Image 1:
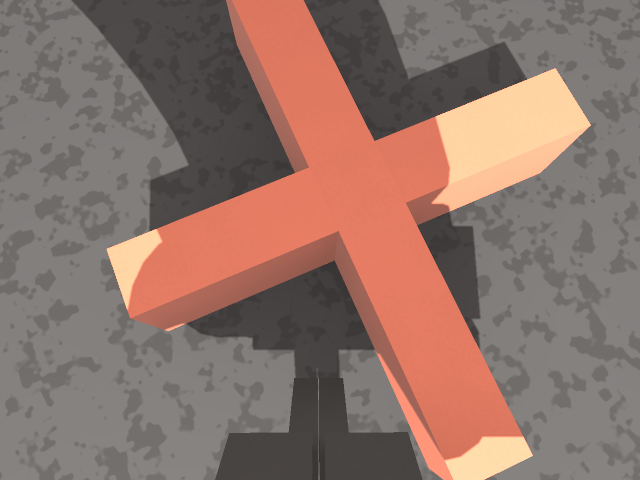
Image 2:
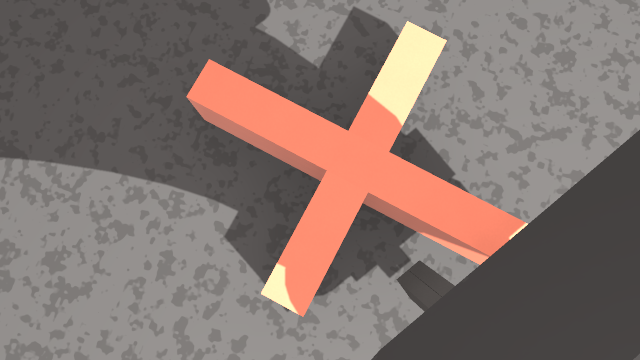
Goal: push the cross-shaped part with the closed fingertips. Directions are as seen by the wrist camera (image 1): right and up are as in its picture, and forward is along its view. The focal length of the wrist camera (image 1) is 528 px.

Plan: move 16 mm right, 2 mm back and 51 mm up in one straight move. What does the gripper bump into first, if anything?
The cross-shaped part
